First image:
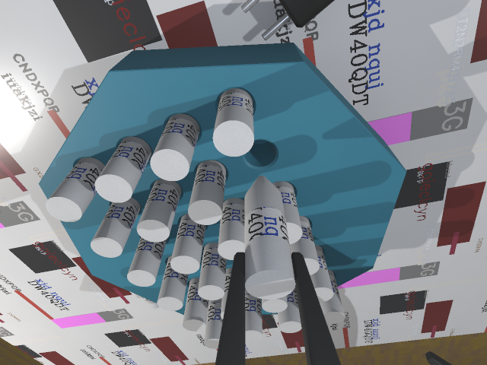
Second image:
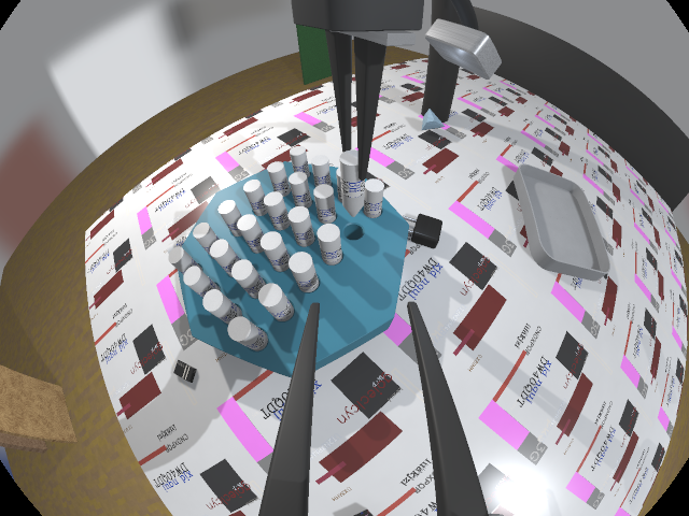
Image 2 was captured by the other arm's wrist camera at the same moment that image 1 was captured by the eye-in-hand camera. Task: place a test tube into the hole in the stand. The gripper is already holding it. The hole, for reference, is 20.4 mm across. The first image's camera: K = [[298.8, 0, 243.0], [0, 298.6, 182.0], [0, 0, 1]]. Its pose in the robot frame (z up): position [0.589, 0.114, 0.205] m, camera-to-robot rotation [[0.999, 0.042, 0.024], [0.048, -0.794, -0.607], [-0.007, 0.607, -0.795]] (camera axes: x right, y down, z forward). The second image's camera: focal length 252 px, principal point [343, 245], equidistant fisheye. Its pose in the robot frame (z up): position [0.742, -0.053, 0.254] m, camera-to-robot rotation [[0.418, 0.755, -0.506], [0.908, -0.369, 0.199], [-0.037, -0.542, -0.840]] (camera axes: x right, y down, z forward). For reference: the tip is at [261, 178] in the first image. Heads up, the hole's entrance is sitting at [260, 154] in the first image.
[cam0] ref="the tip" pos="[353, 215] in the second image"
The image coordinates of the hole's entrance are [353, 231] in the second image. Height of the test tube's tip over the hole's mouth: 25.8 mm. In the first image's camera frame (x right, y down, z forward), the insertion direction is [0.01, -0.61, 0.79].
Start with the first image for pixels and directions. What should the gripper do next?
It's lined up and straight, so guide it straight in.
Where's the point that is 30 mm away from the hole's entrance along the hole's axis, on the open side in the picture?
[262, 183]
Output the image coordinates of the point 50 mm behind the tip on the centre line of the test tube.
[267, 247]
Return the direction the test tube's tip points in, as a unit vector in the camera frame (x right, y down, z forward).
[0.00, -0.61, 0.79]
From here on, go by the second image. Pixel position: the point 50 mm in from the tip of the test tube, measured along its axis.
[352, 175]
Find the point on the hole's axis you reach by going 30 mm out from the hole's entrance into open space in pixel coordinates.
[353, 212]
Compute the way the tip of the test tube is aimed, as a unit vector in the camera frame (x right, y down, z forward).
[0.03, 0.54, 0.84]
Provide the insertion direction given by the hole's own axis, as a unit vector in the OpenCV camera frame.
[0.04, 0.54, 0.84]
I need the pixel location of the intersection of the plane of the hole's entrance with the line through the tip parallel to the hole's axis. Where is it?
[353, 230]
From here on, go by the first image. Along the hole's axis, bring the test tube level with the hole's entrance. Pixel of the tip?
[259, 154]
